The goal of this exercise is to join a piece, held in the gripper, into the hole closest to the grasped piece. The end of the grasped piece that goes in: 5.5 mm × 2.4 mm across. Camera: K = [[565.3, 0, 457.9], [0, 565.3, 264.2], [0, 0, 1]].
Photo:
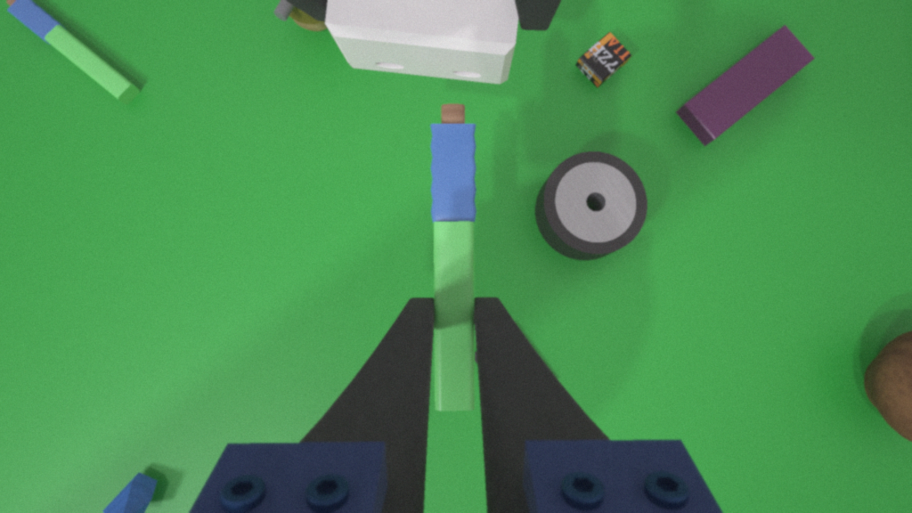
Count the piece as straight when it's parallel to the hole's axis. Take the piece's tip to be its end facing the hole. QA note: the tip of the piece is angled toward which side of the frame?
Left
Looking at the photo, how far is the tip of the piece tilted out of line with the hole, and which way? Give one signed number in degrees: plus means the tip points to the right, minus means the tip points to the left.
-7°
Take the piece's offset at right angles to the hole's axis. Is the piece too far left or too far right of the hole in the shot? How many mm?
Left, 2 mm
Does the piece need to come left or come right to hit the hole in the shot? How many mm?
Right, 2 mm
